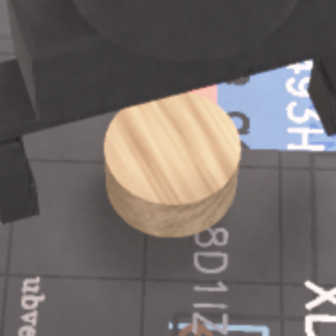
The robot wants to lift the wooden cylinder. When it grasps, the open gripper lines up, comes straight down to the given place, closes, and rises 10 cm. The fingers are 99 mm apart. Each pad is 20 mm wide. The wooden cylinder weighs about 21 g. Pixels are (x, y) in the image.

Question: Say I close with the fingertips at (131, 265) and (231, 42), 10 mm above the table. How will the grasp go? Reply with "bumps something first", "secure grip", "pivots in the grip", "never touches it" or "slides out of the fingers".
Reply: secure grip
